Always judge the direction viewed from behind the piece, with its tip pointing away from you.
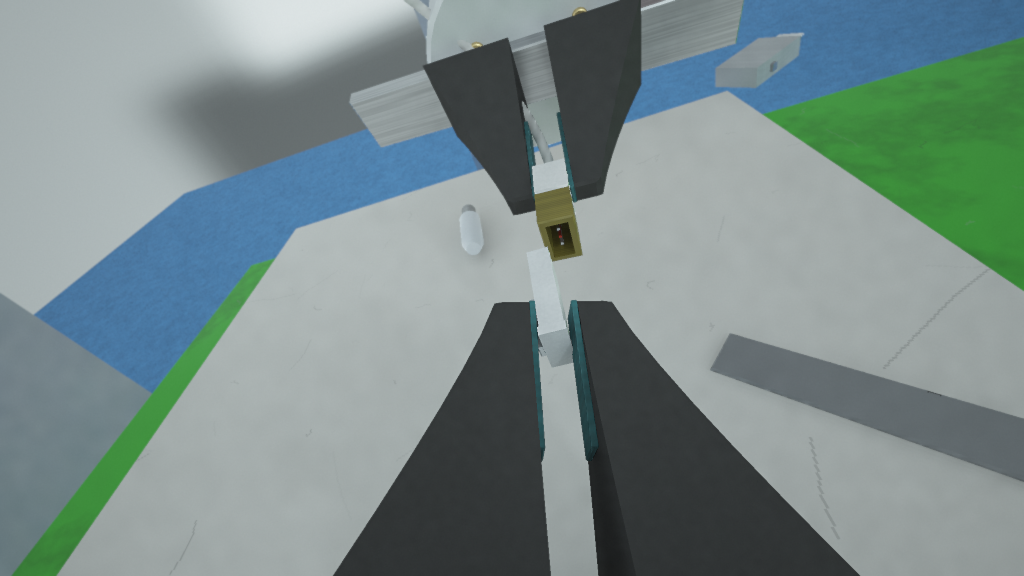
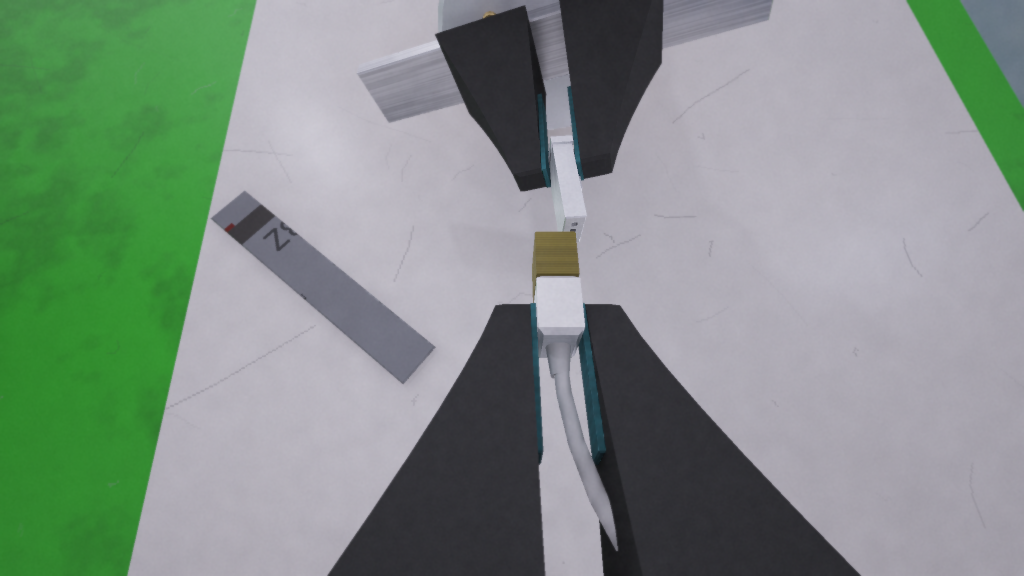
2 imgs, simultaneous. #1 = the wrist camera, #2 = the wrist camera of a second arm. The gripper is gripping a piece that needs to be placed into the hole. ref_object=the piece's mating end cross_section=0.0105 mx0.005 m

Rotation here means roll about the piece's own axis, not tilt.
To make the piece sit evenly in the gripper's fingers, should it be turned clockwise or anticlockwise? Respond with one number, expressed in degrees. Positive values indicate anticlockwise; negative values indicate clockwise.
-17
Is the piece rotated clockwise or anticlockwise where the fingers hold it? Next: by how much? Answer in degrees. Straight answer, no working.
Anticlockwise, 17 degrees
